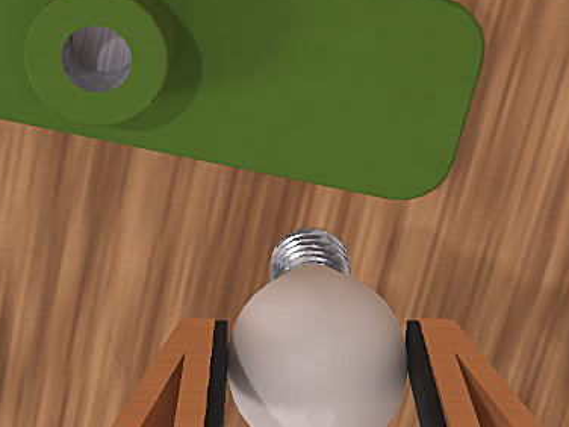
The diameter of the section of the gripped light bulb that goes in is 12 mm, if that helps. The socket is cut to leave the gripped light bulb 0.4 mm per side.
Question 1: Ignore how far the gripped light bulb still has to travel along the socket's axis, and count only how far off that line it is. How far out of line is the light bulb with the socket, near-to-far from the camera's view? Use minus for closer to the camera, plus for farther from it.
+11.3 mm
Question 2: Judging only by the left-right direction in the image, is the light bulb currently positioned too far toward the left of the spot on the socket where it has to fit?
No
